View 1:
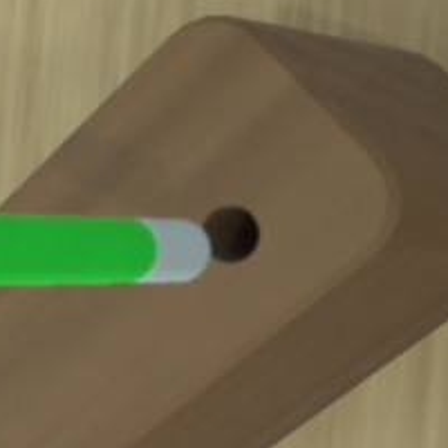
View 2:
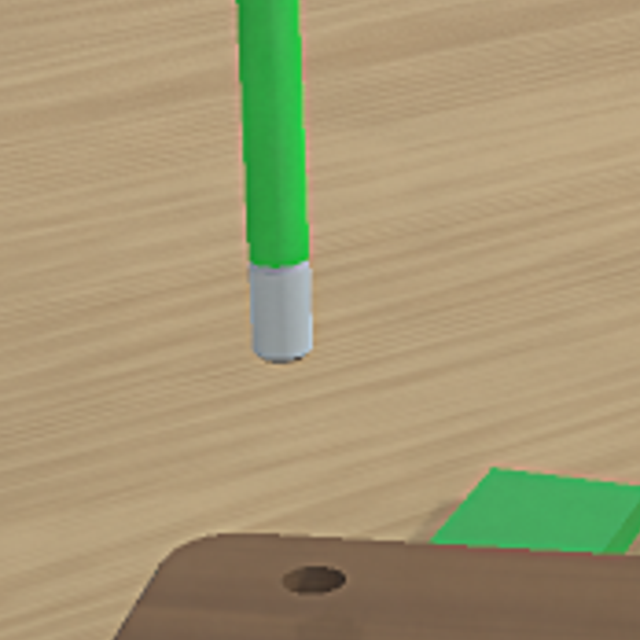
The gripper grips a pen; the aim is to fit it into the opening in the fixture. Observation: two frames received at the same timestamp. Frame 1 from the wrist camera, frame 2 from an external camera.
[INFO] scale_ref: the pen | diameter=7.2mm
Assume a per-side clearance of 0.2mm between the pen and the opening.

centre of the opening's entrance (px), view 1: (230, 234)
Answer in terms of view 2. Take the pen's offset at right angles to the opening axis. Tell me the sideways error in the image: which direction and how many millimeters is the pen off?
Left, 2.6 mm
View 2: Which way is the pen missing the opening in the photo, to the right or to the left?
It's missing it to the left.
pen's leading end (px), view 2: (282, 355)
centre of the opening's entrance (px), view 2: (313, 580)
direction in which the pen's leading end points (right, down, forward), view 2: [0.01, 0.95, 0.32]
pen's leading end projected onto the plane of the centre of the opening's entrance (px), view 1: (288, 250)
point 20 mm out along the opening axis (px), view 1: (149, 233)
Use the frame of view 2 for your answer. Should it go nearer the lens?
Yes
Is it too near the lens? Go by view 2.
No
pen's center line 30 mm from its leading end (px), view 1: (35, 249)
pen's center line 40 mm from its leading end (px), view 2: (269, 30)
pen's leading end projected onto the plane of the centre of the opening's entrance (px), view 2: (290, 555)
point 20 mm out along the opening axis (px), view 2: (308, 424)
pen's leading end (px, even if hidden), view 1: (183, 250)
